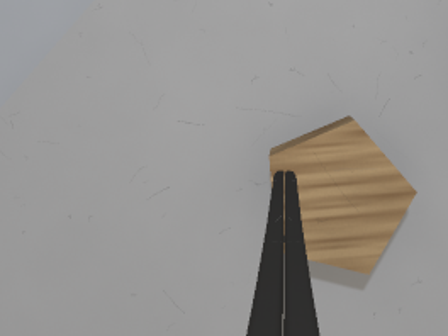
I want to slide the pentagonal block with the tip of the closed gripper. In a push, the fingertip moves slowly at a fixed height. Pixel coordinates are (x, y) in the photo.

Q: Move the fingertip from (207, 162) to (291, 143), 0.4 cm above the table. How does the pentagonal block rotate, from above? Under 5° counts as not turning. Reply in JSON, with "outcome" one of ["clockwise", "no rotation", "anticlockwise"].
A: {"outcome": "clockwise"}
